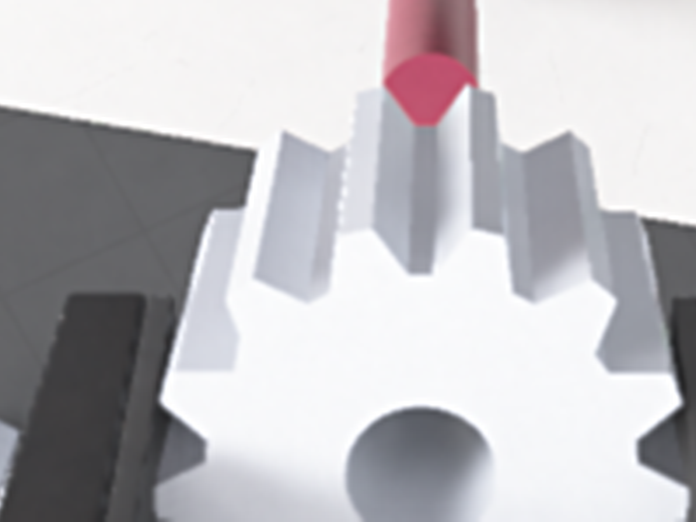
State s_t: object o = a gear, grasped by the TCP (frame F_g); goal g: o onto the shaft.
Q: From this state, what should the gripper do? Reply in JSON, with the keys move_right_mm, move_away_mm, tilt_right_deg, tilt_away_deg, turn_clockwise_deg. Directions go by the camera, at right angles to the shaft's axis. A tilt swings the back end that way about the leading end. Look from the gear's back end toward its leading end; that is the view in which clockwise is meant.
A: {"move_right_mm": 0.0, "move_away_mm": 0.0, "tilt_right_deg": 0, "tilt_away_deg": 0, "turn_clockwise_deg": 0}
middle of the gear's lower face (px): [425, 297]
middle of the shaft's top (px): [430, 102]
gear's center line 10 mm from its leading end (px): [423, 379]
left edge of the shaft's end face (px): [378, 101]
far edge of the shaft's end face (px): [429, 150]
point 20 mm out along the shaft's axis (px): [427, 214]
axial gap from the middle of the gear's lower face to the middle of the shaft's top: 31.9 mm
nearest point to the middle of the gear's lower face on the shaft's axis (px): [425, 297]
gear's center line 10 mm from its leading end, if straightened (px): [423, 379]
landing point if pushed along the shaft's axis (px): [430, 102]
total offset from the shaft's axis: 0.0 mm
